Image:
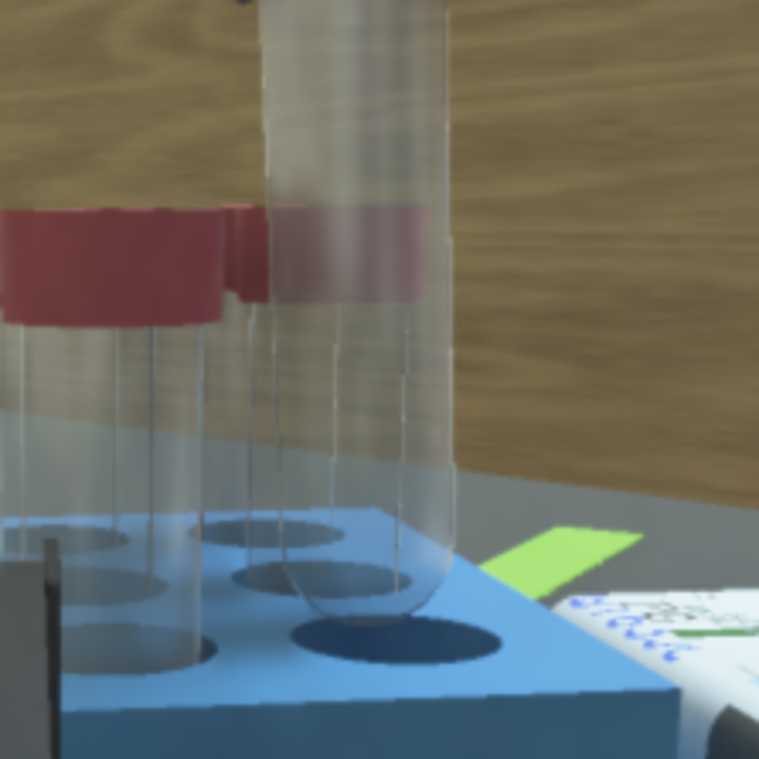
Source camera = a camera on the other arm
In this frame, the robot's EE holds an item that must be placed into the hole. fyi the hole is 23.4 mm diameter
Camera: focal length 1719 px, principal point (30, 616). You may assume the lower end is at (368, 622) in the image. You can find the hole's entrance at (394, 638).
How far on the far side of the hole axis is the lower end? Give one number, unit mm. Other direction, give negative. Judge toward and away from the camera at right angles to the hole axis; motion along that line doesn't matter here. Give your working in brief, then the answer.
Lower end at (368, 622), hole at (394, 638)
Gap along the axis ≈ 0.5 mm
Pushed straight in, it lands at (368, 626)
Its miss has a component of 10.4 px away from the camera
Scale that way ≈ 2.11 px/mm
Offset = 10.4 / 2.11 = 4.9 mm
Answer: 4.9
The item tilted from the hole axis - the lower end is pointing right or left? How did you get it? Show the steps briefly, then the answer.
Lower end at (368, 622)
50 mm back along its center line: (356, 173)
If it were straight, that would be at (385, 172)
The difference has a component of 28.2 px left
At about 9.43 px/mm, that's 28.2 / 9.43 = 3.0 mm
Its upper end leans asin(3.0 / 50) = 3° that way, so its lower end points right
Answer: Right
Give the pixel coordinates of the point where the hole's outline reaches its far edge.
(395, 614)
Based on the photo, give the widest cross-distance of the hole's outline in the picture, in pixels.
213 px
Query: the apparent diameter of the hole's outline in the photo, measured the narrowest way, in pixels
51 px
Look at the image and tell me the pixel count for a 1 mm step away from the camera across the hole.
2.2
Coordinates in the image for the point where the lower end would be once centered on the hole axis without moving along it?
(395, 634)
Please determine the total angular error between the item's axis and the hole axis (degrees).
3 degrees
